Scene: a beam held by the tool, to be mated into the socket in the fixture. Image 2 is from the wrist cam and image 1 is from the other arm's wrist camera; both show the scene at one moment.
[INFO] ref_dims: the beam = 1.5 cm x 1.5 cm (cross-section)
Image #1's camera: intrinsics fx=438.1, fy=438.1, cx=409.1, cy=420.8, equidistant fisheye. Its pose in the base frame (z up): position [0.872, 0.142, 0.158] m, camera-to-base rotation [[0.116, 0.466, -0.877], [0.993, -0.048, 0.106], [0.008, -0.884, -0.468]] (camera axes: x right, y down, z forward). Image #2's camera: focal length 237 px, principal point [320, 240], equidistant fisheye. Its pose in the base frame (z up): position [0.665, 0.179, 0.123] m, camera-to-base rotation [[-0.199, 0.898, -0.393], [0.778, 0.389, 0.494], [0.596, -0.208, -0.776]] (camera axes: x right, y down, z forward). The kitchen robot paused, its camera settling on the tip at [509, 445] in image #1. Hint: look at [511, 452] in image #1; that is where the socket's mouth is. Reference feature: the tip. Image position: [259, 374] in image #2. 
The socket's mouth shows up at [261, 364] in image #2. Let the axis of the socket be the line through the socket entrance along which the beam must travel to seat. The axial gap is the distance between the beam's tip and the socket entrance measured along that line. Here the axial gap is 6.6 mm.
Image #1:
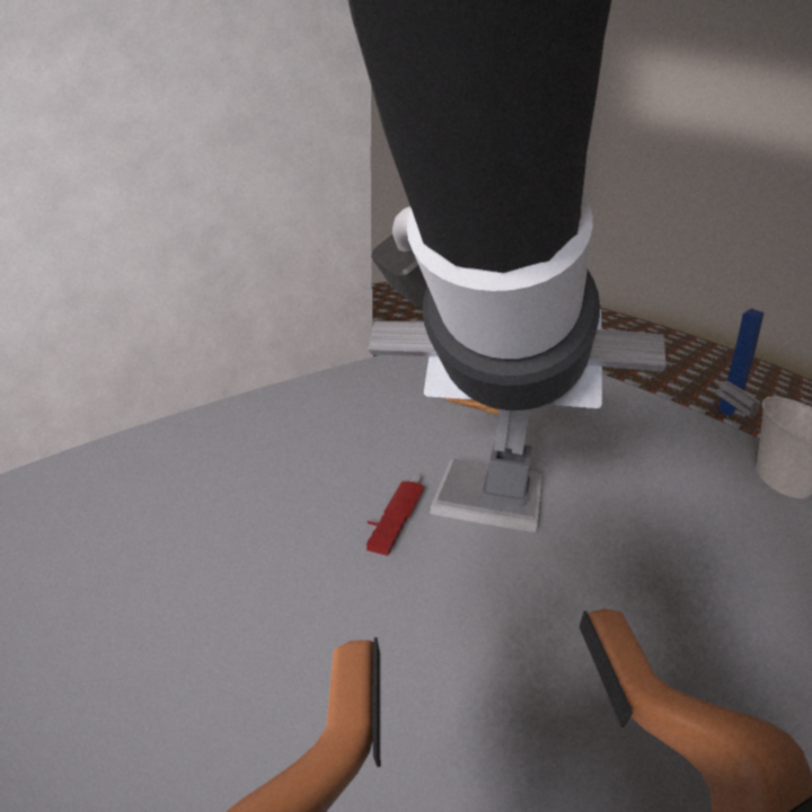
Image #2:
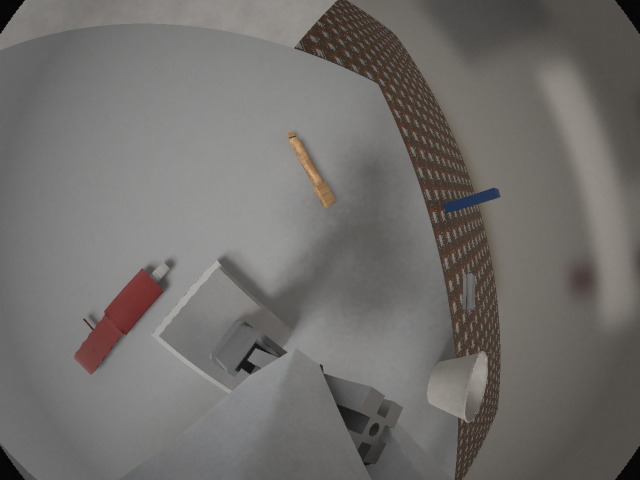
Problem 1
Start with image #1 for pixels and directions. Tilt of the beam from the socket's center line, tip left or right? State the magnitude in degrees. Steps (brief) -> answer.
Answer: Tip at [509, 445]
20 mm back along its center line: [514, 411]
If it were straight, that would be at [513, 411]
The difference has a component of 0.5 px right
At about 1.95 px/mm, that's 0.5 / 1.95 = 0.3 mm
Its tail end leans asin(0.3 / 20) = 1° that way, so its tip points left
So: left, 1 degree
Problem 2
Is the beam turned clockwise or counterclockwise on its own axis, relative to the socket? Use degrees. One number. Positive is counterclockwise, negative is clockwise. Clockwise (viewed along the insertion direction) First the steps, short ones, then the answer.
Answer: Across its tip, its midline runs from [495, 443] to [523, 447]
Matched to the socket, that would run from [495, 443] to [523, 447]
So it's rolled about 0°
So: 0
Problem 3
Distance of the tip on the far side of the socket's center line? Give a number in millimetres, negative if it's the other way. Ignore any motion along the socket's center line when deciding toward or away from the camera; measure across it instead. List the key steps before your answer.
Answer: Image #1: tip at [509, 445], socket at [511, 452]
Image #2: tip at [259, 374], socket at [261, 364]
Let g be the gap along the axis, d the offset away from image #1's camera, and s the offset to the right in image #1
s ≈ -1.8 mm
In image #1 it looks 3.6 mm out along the axis: 0.86 g + 0.52 d = 3.6
In image #2 it looks 3.8 mm across the axis (down is positive): -1.0 d + 0.02 s = 3.8
Solving: g = 6.5 mm, d = -3.8 mm
So: -3.8
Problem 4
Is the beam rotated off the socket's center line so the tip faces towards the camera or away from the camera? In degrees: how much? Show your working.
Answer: If it were straight, the beam would be seen about 60° from end-on
It's seen about 62° from end-on
Its tail end leans 62 - 60 = 2° away from the camera, so its tip points towards the camera
So: towards, 2 degrees
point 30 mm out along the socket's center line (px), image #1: [518, 402]
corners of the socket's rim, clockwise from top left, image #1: [499, 443], [526, 447], [524, 462], [496, 457]
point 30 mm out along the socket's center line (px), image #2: [301, 387]
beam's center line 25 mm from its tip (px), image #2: [295, 395]
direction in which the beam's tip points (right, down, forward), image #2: [-0.62, 0.22, 0.75]
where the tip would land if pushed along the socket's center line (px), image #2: [253, 370]
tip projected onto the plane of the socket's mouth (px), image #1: [507, 455]
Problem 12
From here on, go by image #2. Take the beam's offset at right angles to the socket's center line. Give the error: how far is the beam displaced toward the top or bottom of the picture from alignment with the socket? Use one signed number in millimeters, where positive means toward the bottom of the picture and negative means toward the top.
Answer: +2.0 mm
